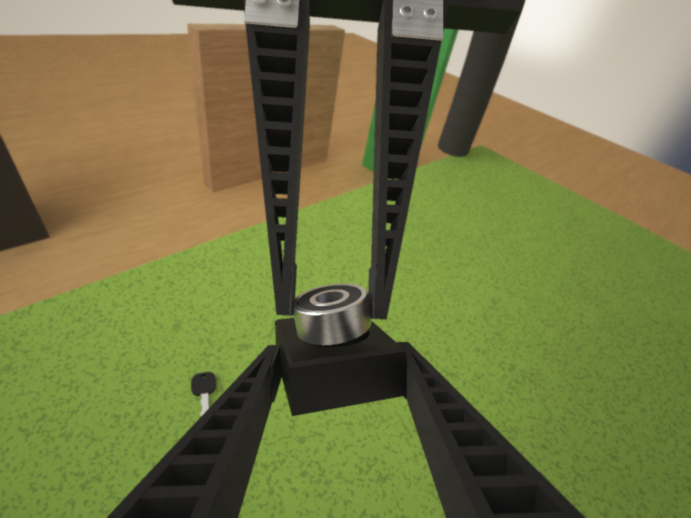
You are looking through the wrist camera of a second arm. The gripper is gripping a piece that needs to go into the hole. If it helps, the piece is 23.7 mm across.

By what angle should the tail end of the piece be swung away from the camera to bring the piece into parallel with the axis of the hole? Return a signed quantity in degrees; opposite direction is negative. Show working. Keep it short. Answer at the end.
If it were straight, the piece would be seen about 71° from end-on
It's seen about 64° from end-on
Its tail end leans 71 - 64 = 7° nearer to the camera, so its leading end points further from the camera
=> 7
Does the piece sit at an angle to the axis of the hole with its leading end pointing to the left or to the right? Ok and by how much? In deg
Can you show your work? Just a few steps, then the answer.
Leading end at [334, 325]
10 mm back along its center line: [329, 296]
If it were straight, that would be at [333, 295]
The difference has a component of 4.0 px to the left
At about 3.21 px/mm, that's 4.0 / 3.21 = 1.2 mm
Its tail end leans asin(1.2 / 10) = 7° that way, so its leading end points to the right
=> right, 7 deg
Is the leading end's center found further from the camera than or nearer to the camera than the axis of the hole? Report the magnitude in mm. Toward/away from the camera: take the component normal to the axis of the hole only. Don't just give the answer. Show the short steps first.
Leading end at [334, 325], hole at [334, 333]
Gap along the axis ≈ 6.0 mm
Pushed straight in, it lands at [334, 343]
Its miss has a component of 10.7 px nearer to the camera
Scale that way ≈ 1.12 px/mm
Offset = 10.7 / 1.12 = 9.6 mm
=> nearer, 9.6 mm
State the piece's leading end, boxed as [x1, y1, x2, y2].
[297, 310, 371, 344]
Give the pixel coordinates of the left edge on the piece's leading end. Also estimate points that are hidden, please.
[297, 331]
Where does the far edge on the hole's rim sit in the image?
[334, 321]
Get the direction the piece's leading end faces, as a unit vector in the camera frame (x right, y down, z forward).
[0.14, 0.95, 0.27]
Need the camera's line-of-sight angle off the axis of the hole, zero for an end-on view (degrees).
69 deg
